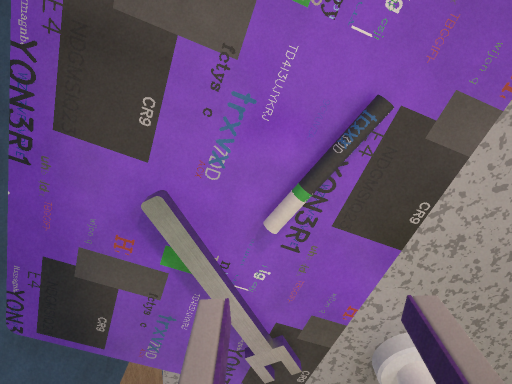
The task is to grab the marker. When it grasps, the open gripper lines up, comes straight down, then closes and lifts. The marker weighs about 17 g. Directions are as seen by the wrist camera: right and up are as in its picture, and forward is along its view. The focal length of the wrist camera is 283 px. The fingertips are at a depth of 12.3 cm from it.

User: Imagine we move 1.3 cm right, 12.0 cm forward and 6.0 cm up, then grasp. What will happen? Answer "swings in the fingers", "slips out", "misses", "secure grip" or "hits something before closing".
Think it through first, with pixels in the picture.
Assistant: Open fingertips: (258, 182) and (345, 180)
Their height above the table: 0.6 cm
Way in: clear.
The fingers overlap it by 1.0 cm from their tips.
Width at the pads: 3.1 cm
Once gripped, the pads press on it head-on.
Weight: about 17 g
Center of mass: (322, 170), 1.3 cm horizontally from the middle of where it's gripped
The pads can hold that.
Answer: secure grip

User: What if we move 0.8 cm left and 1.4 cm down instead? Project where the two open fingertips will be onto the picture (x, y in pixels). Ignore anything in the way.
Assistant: (212, 341) and (385, 338)

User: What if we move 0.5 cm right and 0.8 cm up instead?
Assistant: (240, 292) and (414, 289)
